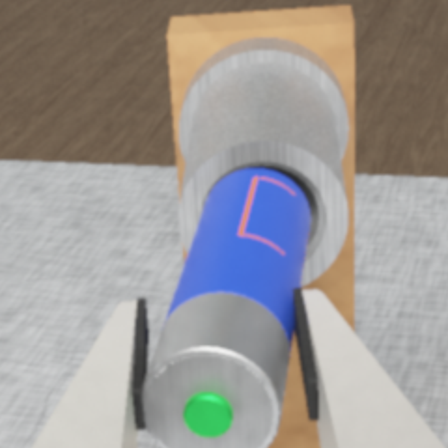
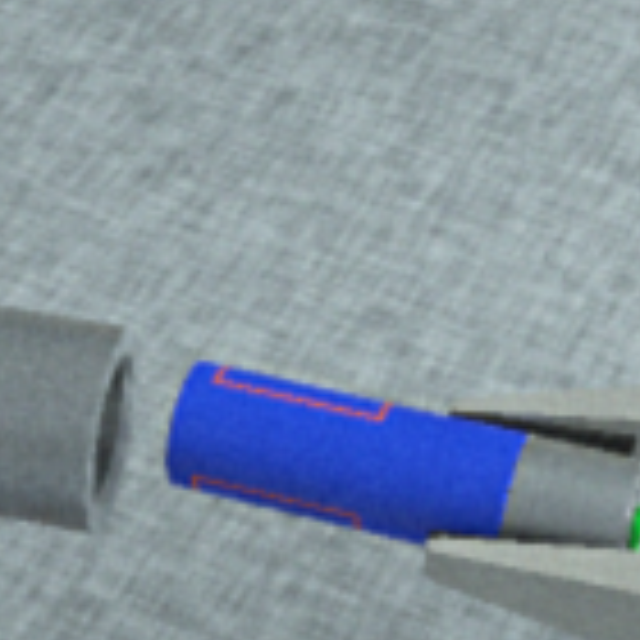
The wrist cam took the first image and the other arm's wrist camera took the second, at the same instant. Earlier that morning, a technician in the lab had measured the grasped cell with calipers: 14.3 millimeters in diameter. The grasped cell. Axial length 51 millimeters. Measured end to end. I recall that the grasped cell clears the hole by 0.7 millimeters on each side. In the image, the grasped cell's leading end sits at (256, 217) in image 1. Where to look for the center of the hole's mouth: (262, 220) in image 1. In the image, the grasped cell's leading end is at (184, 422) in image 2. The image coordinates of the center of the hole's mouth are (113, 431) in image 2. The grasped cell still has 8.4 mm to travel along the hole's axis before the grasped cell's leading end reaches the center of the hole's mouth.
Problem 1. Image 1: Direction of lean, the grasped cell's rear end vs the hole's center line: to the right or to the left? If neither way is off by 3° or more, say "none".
left
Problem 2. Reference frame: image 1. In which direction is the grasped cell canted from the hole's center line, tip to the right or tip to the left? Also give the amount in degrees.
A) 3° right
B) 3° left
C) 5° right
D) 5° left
C
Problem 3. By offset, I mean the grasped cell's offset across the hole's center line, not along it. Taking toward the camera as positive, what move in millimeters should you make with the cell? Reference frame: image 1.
-4.2 mm
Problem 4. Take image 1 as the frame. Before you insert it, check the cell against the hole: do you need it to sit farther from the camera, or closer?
Farther
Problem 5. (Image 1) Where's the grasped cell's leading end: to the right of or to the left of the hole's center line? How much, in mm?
left, 0.8 mm
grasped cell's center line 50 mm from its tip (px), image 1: (209, 411)
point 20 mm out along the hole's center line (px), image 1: (262, 284)
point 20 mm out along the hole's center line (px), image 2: (286, 462)
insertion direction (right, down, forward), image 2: [-0.96, -0.19, 0.19]
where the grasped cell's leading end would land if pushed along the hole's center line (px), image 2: (111, 409)
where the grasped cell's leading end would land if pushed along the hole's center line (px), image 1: (257, 193)
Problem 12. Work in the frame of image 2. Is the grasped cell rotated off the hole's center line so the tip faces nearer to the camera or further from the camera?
further
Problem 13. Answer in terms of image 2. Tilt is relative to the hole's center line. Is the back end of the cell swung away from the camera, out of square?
No
